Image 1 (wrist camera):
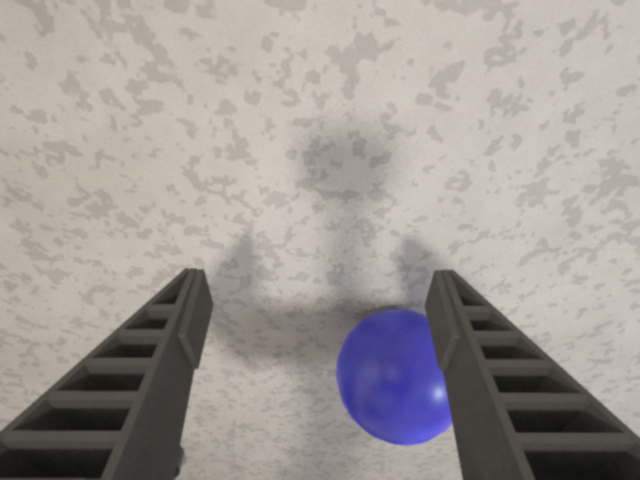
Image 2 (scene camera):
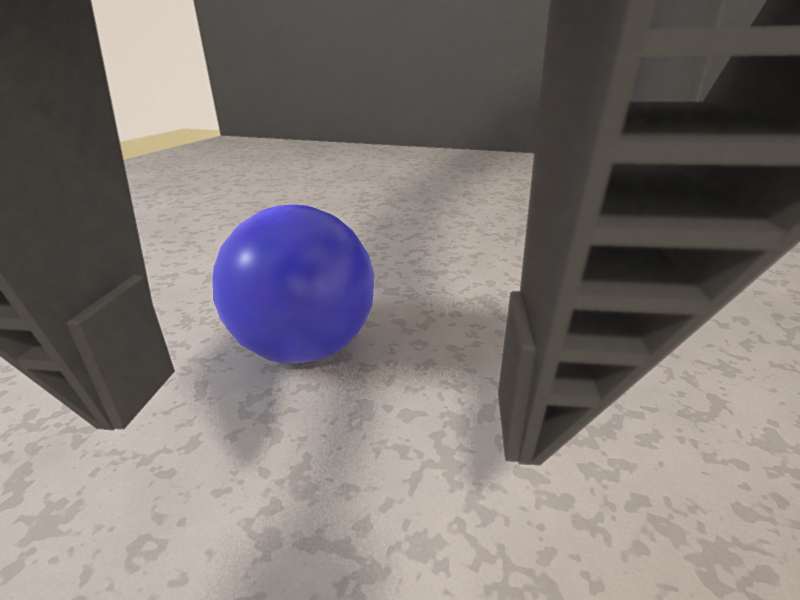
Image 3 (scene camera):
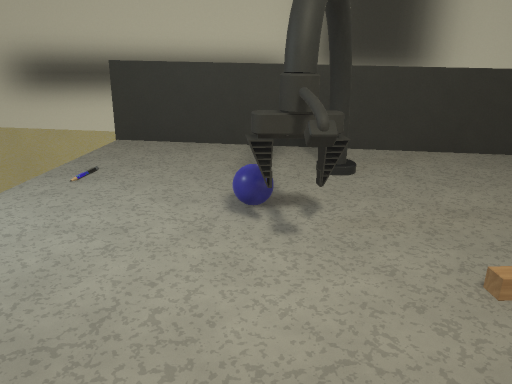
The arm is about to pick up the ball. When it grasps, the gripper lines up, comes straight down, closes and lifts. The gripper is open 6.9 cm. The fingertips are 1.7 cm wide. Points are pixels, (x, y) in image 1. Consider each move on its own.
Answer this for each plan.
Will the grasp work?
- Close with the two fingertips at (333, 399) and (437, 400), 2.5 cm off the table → No.
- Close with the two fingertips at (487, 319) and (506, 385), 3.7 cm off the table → No.
